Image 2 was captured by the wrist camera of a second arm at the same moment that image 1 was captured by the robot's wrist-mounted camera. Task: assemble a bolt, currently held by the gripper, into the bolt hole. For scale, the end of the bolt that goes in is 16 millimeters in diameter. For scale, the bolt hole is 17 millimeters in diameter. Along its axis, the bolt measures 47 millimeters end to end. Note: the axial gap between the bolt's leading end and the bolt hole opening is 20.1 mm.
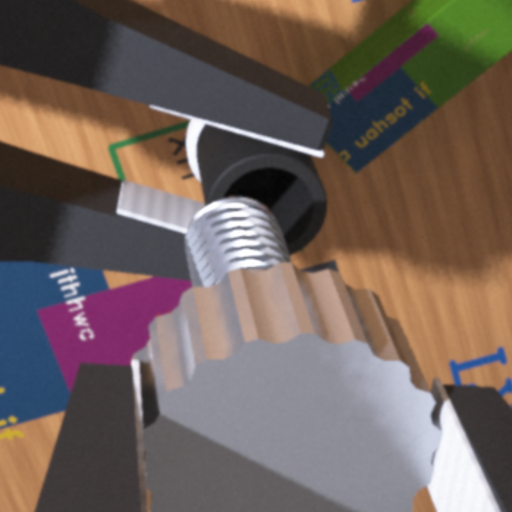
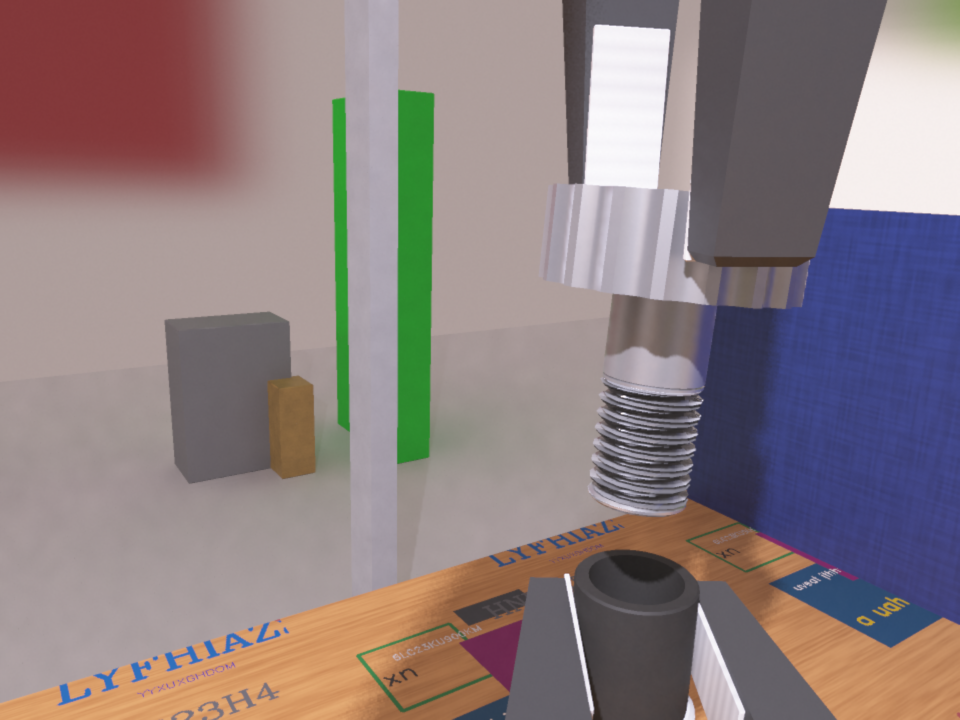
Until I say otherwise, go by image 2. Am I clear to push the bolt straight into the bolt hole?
No. Tilt the bolt's back end 3° left and 4° towards the camera, pivoting on its leading end. Move the bolt 1.2 mm right and 10.9 mm away from the camera. Then guide it straight in.
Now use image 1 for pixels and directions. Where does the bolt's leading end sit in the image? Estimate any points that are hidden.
(232, 235)
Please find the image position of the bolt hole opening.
(267, 209)
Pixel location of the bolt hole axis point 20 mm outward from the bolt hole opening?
(284, 269)
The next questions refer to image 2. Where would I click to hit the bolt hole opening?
(636, 578)
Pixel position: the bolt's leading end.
(636, 498)
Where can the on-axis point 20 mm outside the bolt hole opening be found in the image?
(645, 474)
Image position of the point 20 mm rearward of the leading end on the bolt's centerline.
(653, 376)
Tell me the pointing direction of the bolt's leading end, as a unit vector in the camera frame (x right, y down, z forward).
[-0.09, 0.98, 0.19]
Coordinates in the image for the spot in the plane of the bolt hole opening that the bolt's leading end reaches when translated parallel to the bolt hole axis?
(626, 610)
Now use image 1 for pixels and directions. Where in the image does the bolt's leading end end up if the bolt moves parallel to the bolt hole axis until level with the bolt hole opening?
(219, 178)
